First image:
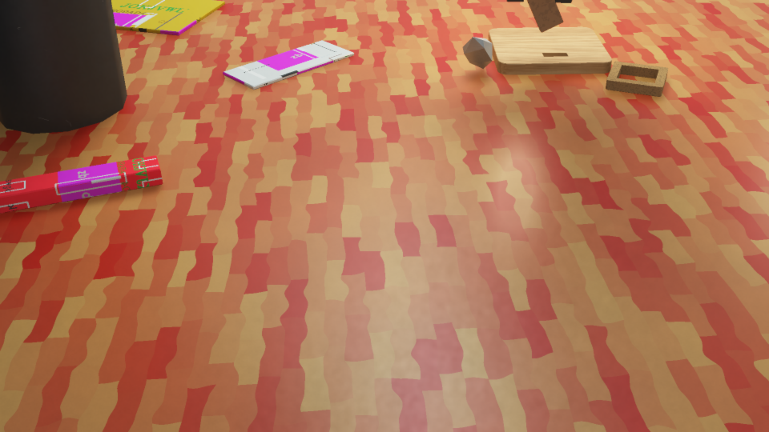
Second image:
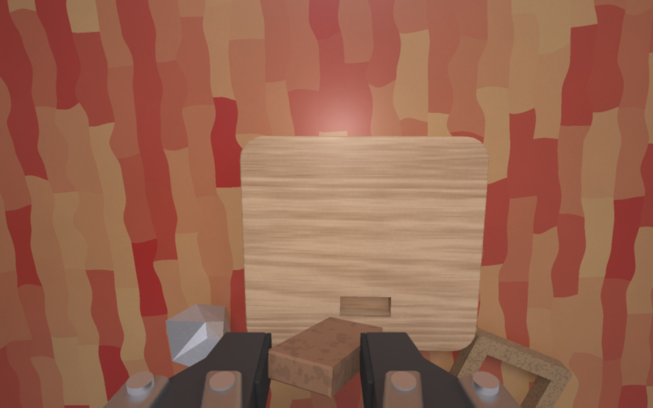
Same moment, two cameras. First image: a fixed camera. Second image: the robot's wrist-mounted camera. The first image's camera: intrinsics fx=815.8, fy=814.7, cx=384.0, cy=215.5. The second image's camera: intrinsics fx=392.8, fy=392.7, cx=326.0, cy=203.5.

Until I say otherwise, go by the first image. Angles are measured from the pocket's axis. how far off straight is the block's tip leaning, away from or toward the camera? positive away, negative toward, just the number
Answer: -4.9°

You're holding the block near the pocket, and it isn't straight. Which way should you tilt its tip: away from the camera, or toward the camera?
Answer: away

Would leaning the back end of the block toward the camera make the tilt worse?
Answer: No

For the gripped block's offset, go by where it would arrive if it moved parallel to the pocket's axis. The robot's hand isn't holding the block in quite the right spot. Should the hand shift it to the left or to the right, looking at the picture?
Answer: It should shift it to the right.

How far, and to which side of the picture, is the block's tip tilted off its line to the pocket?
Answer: 27.4° to the right

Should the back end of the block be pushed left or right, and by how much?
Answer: Right, 27.4°
